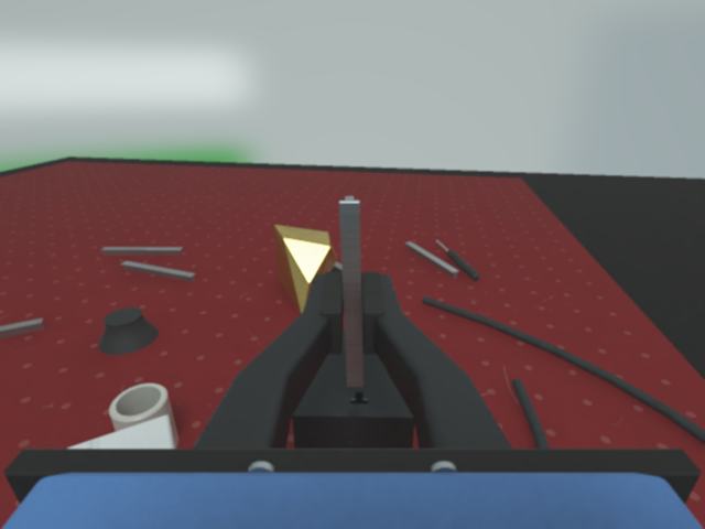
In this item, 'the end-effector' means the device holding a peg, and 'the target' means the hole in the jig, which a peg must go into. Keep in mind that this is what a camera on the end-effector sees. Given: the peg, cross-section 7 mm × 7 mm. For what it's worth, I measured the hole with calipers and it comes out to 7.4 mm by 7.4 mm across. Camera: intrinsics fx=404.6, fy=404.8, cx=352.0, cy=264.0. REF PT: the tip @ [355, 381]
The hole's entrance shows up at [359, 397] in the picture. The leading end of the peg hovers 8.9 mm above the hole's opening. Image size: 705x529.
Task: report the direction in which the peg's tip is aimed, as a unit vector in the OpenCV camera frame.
[0.03, 0.90, 0.43]

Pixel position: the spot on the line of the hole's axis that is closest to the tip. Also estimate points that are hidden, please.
[359, 381]

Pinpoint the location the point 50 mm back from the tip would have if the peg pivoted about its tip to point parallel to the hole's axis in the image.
[355, 280]

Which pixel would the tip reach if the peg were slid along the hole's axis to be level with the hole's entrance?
[355, 397]

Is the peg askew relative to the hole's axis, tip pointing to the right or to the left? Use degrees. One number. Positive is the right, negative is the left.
2

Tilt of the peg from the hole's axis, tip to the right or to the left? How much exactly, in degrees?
right, 2°

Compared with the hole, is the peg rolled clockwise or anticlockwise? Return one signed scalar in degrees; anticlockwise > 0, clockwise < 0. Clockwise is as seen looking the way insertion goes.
1

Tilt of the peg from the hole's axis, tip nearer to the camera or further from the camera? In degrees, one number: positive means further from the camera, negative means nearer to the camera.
1

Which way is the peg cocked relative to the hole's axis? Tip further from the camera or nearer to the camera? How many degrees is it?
further, 1°
